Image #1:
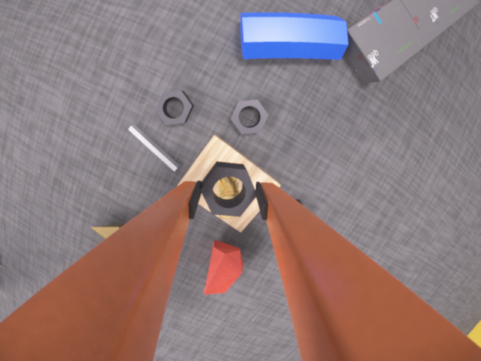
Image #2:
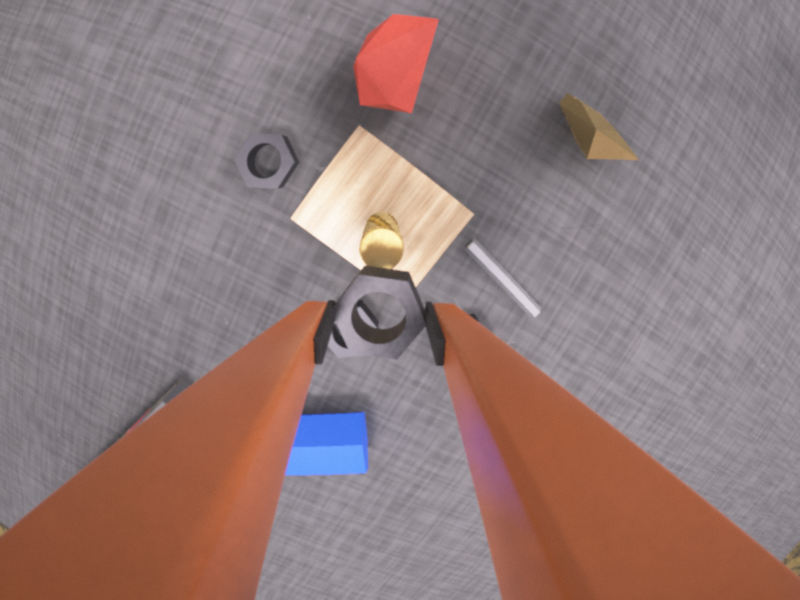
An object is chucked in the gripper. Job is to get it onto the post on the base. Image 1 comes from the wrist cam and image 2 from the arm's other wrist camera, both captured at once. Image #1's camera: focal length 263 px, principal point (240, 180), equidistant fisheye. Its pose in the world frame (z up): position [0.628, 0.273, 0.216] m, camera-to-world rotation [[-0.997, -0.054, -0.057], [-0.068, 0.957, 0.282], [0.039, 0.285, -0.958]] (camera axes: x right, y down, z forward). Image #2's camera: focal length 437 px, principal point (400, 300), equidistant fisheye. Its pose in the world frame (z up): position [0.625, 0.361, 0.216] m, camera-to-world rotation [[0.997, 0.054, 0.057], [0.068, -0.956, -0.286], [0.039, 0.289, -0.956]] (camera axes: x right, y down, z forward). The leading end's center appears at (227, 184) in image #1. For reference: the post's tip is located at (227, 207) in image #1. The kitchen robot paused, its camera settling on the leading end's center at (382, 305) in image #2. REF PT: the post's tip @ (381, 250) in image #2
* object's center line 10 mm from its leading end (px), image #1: (228, 190)
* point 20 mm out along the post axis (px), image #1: (227, 221)
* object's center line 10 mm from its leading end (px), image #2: (379, 314)
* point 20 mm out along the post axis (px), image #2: (381, 262)
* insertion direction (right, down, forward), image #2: [-0.04, -0.29, 0.96]
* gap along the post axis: 8.3 mm
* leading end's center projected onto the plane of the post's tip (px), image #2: (382, 298)
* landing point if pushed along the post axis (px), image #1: (227, 180)

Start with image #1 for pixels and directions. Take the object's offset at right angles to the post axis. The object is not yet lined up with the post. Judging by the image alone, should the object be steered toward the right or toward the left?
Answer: Toward the right

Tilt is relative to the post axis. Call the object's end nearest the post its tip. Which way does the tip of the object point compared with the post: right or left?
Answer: Left

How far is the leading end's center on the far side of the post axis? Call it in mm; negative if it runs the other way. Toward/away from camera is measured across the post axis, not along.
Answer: -17.2

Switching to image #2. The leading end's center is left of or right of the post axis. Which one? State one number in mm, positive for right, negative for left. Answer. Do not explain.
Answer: 0.0
